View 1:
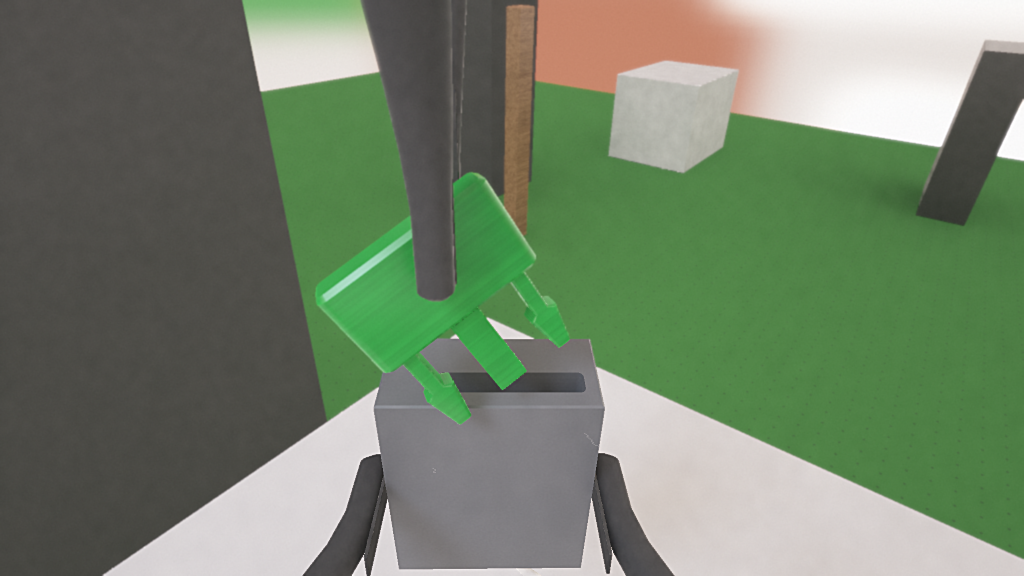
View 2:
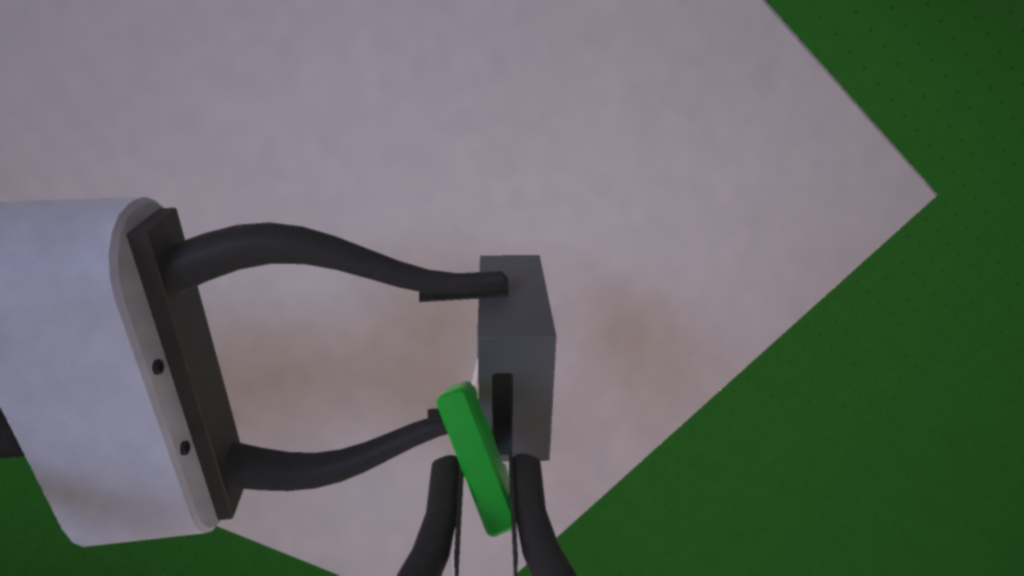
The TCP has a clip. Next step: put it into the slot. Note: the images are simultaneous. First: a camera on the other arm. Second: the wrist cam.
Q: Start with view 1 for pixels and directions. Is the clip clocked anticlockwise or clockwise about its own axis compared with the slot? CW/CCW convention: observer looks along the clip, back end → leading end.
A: Anticlockwise
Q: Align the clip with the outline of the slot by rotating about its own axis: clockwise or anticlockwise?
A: Clockwise
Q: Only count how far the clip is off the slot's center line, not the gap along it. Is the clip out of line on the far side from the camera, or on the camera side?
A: On the camera side, 6.5 mm.
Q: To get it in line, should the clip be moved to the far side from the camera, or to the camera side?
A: To the far side from the camera, 6.5 mm.
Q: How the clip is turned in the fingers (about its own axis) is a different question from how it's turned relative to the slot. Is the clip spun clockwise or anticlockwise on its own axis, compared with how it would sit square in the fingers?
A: Anticlockwise
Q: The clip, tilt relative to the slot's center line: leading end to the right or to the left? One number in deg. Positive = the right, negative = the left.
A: 31
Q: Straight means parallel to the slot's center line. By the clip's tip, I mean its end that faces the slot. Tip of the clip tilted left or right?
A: Right
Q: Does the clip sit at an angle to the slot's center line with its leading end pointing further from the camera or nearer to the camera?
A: Further
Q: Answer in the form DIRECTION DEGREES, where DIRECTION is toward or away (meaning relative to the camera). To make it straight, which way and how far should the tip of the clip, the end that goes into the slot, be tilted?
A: toward 3
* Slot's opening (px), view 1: (511,382)
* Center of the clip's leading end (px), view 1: (511,375)
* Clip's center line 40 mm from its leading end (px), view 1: (404,242)
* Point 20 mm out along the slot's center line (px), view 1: (512,315)
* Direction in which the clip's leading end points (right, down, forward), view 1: [0.50, 0.71, 0.50]
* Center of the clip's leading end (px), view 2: (483,431)
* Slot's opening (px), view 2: (502,415)
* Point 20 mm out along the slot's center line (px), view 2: (504,457)
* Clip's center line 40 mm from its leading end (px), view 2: (477,460)
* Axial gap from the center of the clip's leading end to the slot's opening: 8.1 mm
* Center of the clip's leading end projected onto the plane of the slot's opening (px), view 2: (483,415)
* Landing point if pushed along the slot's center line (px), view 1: (510,401)
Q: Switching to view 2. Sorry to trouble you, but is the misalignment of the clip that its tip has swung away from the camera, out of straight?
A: Yes
